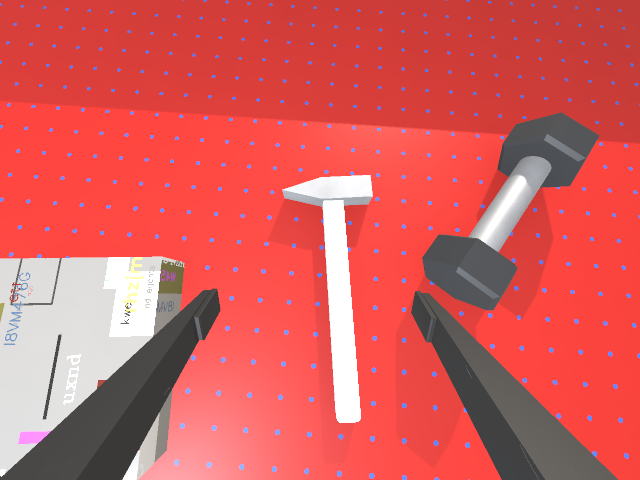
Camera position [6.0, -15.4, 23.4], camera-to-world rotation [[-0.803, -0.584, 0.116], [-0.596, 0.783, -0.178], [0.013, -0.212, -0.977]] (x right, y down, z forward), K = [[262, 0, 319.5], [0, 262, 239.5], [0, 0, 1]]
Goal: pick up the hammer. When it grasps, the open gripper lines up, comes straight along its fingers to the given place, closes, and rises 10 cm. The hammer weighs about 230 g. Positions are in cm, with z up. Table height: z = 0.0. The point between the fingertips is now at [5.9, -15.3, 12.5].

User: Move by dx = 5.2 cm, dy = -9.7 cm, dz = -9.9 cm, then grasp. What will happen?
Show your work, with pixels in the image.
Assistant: Open fingertips: [289, 169] and [380, 170]
Their height above the table: 2.6 cm
Way in: clear.
Between the pads: nothing. They close 0.3 cm short of it.
Answer: The fingers miss it, and close on air.

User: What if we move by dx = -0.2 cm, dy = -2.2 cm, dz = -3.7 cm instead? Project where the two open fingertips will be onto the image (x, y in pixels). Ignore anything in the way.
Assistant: [271, 268] and [411, 270]
